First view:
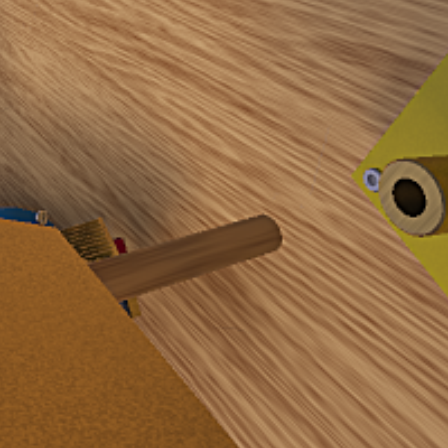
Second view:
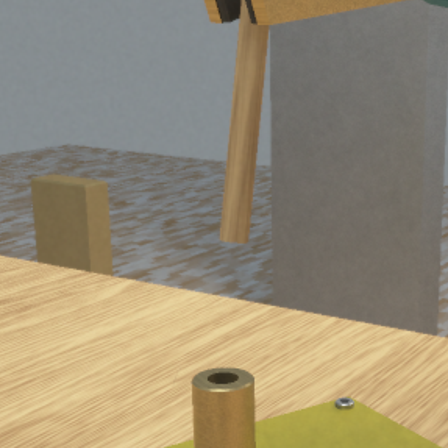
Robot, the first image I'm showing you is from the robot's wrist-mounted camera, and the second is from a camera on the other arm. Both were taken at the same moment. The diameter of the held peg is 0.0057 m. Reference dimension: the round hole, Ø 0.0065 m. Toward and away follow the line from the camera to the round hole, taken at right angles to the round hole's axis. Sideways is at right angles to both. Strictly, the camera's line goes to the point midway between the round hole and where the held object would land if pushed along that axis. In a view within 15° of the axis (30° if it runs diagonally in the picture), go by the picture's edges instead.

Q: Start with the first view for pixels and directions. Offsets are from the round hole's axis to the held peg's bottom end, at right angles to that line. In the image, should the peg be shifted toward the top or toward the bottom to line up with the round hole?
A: Toward the top

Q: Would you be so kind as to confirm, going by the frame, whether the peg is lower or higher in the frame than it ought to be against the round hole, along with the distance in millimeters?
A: Lower, 3 mm

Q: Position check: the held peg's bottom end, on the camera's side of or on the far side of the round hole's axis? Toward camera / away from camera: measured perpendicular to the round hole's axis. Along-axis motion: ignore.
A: far side

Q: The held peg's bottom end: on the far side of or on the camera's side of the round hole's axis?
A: far side

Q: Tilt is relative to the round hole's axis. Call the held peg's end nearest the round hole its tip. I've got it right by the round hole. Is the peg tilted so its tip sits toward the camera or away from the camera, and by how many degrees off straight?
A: Tip away from the camera, 7°

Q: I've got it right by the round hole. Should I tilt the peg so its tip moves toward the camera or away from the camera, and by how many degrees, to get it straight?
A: Tip toward the camera, 7°

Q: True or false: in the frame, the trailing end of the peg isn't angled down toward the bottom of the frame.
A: False
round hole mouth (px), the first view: (409, 197)
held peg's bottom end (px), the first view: (266, 232)
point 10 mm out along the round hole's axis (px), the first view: (367, 201)
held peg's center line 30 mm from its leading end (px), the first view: (122, 277)
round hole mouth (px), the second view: (223, 378)
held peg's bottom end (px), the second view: (233, 240)
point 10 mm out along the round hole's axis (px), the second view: (221, 332)
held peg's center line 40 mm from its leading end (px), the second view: (253, 31)
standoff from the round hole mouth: 30 mm
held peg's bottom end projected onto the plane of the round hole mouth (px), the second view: (237, 383)
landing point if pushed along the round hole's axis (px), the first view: (400, 216)

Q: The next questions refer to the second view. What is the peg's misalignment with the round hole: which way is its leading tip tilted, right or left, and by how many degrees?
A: Left, 7 degrees

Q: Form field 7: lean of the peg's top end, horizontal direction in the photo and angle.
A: Right, 7°
